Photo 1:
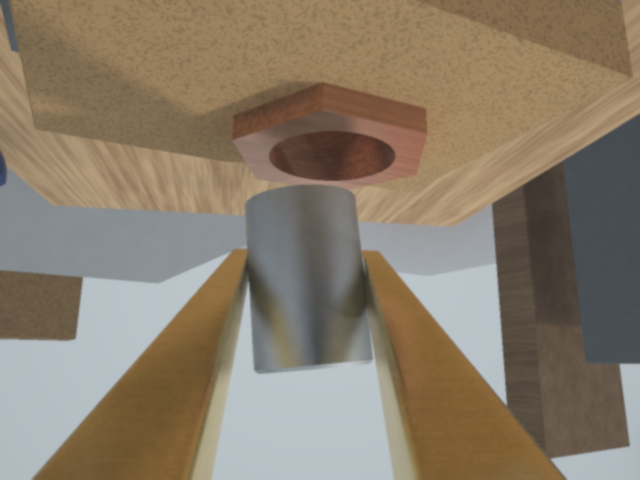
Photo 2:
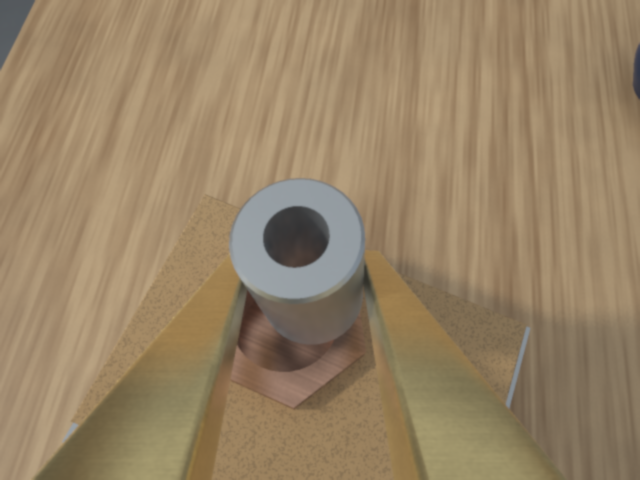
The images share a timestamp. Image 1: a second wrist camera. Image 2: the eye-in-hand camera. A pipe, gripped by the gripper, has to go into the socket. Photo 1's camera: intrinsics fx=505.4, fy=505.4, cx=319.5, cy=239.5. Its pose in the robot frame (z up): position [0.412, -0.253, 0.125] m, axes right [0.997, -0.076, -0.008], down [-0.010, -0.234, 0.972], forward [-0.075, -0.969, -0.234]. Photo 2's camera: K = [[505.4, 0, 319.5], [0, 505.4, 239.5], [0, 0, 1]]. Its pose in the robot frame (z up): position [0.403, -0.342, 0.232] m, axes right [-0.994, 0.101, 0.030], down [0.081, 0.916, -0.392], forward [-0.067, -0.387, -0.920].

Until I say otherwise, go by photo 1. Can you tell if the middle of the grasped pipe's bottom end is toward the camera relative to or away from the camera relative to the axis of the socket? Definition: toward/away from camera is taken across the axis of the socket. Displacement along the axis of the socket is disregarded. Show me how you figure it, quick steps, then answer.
Photo 1: leading end at (300, 203), socket at (332, 159)
Photo 2: leading end at (312, 293), socket at (285, 316)
Let g be the gap along the axis, d the offset away from photo 1's camera, and s the offset to the right in photo 1
s ≈ -8.7 mm
In photo 1 it looks 12.4 mm out along the axis: 0.92 g + 0.38 d + 0.01 s = 12.4
In photo 2 it looks 5.7 mm out along the axis: 0.25 g + 0.96 d + 0.14 s = 5.7
Solving: g = 11.9 mm, d = 4.1 mm
=> away

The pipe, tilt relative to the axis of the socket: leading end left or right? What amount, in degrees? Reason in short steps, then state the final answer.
Leading end at (300, 203)
30 mm back along its center line: (309, 310)
If it were straight, that would be at (298, 310)
The difference has a component of 10.8 px right
At about 3.74 px/mm, that's 10.8 / 3.74 = 2.9 mm
Its rear end leans asin(2.9 / 30) = 6° that way, so its leading end points left
=> left, 6°

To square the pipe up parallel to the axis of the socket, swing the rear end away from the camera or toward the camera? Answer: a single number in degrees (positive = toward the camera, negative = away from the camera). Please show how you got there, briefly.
If it were straight, the pipe would be seen about 72° from end-on
It's seen about 72° from end-on
Its rear end leans 72 - 72 = 0°
=> 0

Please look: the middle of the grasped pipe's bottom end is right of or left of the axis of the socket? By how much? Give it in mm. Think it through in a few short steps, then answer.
Leading end at (300, 203), socket at (332, 159)
Gap along the axis ≈ 11.8 mm
Pushed straight in, it lands at (301, 164)
Its miss has a component of 30.8 px left
Scale that way ≈ 3.53 px/mm
Offset = 30.8 / 3.53 = 8.7 mm
=> left, 8.7 mm
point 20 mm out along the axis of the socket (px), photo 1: (331, 228)
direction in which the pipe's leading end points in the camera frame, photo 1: [-0.09, -0.97, 0.23]
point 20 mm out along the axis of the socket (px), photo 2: (282, 299)
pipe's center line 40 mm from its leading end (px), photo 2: (298, 244)
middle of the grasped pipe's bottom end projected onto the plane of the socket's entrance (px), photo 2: (311, 304)

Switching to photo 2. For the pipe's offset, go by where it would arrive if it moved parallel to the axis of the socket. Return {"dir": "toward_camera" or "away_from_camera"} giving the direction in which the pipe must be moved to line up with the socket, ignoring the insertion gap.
{"dir": "toward_camera"}

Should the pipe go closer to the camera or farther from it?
Closer
